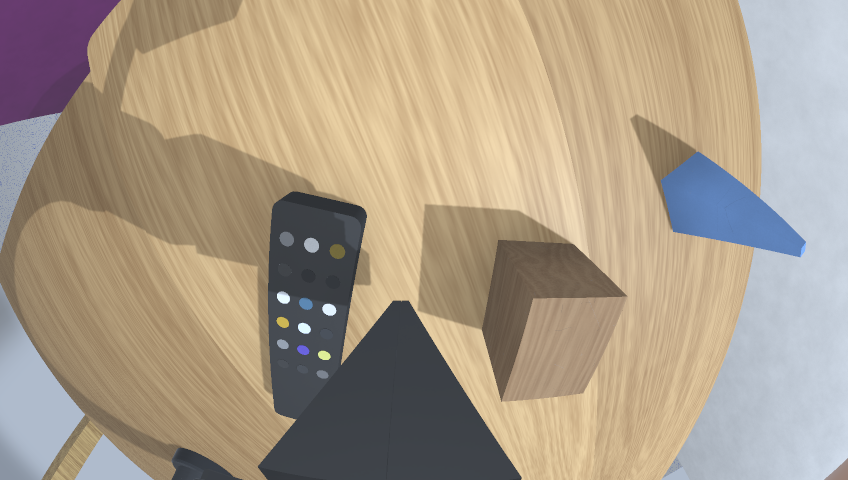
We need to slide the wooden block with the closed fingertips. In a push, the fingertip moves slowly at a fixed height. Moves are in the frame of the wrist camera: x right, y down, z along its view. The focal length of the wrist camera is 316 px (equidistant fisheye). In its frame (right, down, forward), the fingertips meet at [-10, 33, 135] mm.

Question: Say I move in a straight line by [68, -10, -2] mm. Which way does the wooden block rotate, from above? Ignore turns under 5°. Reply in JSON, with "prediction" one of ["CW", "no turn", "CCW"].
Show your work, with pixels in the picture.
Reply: The push goes from [401, 315] to [552, 291].
In the picture, it goes mostly right.
The center of mass is at [543, 317].
The push's line passes above the center of mass.
Pushing right, above the center of mass, turns it clockwise.
Answer: {"prediction": "CW"}
